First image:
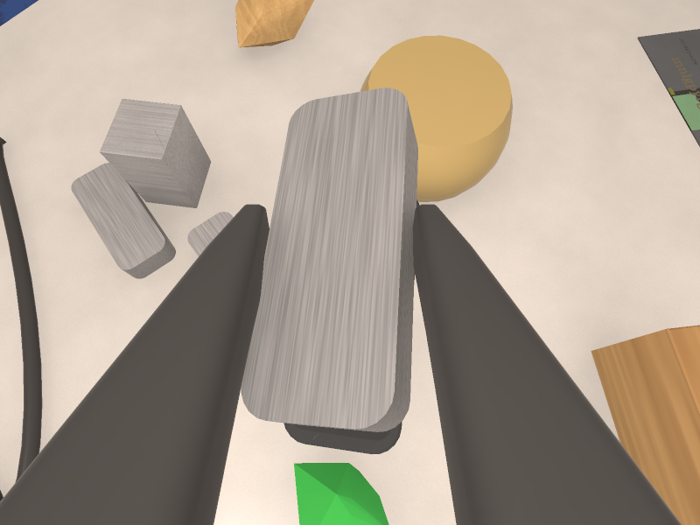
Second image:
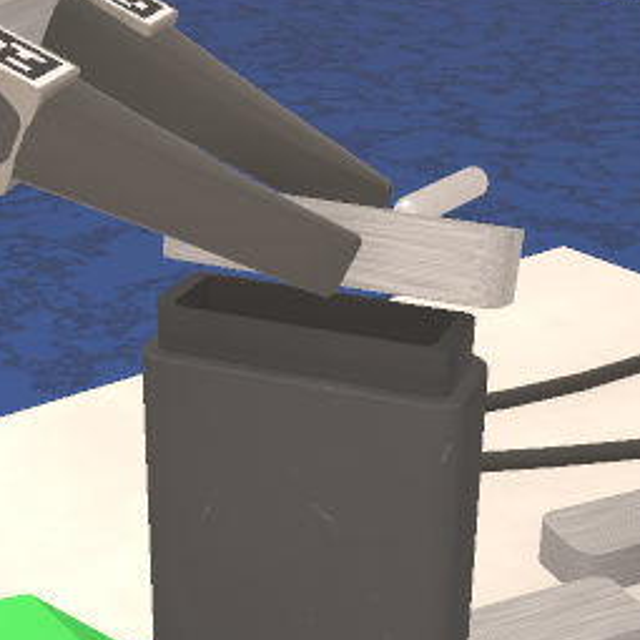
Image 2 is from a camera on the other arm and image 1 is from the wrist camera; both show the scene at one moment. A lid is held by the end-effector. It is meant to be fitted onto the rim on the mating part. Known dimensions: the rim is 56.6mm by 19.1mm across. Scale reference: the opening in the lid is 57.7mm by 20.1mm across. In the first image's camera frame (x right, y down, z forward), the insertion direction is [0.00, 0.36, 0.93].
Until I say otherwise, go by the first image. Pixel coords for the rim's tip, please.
(358, 290)
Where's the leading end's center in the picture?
(354, 262)
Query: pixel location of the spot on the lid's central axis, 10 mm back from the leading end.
(337, 240)
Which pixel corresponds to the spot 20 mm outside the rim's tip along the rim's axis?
(361, 253)
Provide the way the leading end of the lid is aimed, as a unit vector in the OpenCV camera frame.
[0.30, 0.39, 0.87]
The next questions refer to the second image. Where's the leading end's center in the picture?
(338, 279)
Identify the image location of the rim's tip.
(315, 309)
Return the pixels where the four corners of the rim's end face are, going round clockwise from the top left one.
(150, 303), (195, 269), (479, 314), (450, 353)
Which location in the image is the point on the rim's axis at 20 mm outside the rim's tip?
(316, 203)
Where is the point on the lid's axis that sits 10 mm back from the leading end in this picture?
(346, 224)
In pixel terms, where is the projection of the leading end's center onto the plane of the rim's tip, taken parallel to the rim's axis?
(338, 309)
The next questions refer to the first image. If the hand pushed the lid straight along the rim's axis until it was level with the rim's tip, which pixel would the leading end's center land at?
(353, 271)
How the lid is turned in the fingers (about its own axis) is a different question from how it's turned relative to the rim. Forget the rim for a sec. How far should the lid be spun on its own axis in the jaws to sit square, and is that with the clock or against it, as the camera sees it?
5 degrees against the clock
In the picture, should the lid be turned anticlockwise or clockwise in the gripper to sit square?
anticlockwise
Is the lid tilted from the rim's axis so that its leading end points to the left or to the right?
right
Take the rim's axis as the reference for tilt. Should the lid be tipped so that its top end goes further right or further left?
right
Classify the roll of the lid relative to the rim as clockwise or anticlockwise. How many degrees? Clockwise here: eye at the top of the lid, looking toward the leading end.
anticlockwise, 3 deg
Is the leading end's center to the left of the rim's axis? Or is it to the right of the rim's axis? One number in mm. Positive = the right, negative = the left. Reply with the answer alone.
-1.2
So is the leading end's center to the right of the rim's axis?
no
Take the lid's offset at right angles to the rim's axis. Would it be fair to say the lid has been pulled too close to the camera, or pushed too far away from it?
pushed
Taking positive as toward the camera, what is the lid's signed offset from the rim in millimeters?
-4.0 mm
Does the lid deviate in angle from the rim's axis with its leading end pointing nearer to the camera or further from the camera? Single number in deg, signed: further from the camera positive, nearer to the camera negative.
-2
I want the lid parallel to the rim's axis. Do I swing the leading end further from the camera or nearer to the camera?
further
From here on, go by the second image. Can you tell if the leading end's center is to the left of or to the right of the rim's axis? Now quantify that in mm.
right, 4.2 mm
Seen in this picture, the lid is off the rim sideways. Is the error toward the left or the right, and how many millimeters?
Toward the right, 4.2 mm
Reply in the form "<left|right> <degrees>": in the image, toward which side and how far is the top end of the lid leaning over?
right 6
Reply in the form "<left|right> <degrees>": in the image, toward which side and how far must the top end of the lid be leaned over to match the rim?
left 6
